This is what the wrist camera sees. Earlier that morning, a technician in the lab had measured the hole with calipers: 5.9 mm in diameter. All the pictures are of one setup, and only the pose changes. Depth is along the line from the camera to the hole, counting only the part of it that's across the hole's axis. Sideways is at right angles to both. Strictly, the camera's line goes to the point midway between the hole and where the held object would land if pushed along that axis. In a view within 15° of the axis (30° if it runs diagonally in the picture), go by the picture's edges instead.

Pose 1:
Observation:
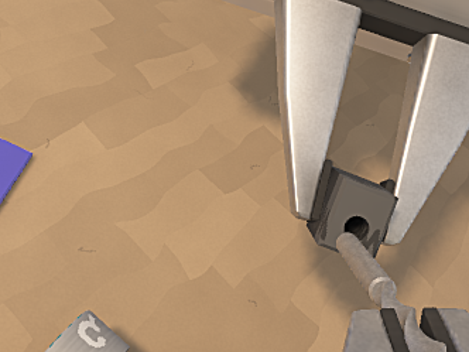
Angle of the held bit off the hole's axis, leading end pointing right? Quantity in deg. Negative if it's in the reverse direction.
0

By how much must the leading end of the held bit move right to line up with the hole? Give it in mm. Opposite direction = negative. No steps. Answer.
5

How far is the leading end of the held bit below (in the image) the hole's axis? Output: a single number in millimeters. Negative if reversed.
0
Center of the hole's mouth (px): [356, 228]

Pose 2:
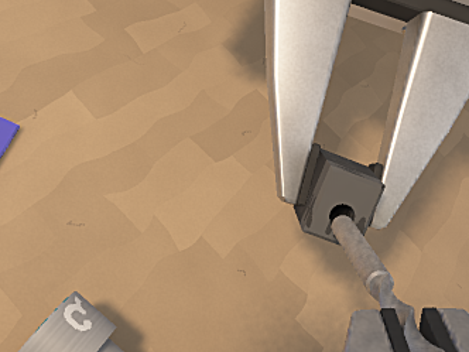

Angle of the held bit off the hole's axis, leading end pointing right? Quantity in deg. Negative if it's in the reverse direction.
-1

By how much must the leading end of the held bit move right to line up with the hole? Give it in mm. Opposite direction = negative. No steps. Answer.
1

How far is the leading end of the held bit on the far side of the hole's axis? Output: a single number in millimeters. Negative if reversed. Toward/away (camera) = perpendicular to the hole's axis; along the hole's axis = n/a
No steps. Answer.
-3
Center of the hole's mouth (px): [342, 216]

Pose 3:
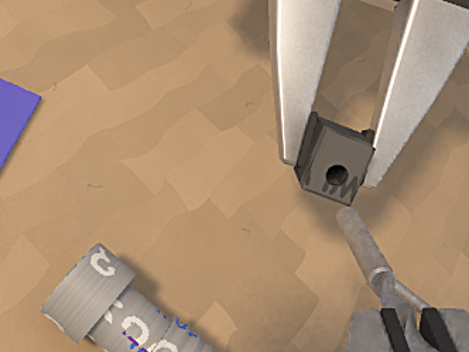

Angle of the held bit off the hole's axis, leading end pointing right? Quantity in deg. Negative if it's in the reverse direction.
0

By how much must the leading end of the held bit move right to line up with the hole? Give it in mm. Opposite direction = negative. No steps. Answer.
3

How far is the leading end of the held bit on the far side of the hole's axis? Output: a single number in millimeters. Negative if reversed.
-2
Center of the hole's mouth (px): [337, 175]

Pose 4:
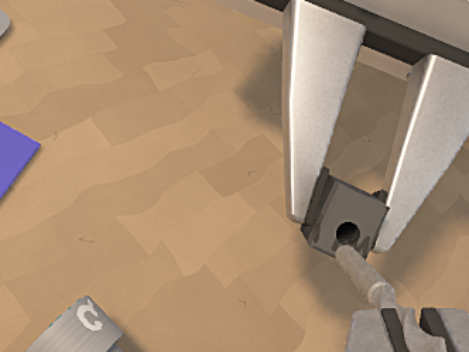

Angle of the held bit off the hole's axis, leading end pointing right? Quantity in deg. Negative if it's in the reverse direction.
0

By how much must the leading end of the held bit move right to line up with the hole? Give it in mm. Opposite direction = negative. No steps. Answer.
4

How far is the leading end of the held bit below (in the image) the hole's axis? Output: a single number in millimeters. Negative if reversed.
0
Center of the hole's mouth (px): [348, 234]

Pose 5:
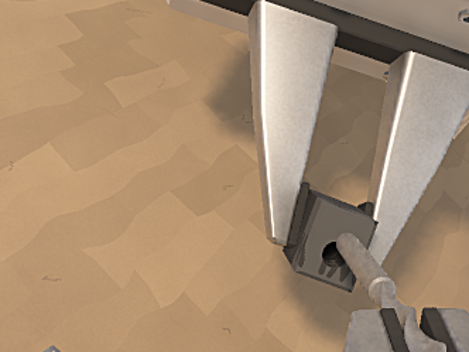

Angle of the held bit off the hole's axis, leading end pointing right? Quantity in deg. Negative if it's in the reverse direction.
3

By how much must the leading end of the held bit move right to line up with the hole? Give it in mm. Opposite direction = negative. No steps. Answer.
-1

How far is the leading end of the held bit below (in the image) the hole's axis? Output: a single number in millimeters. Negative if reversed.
-4
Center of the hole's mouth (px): [335, 254]
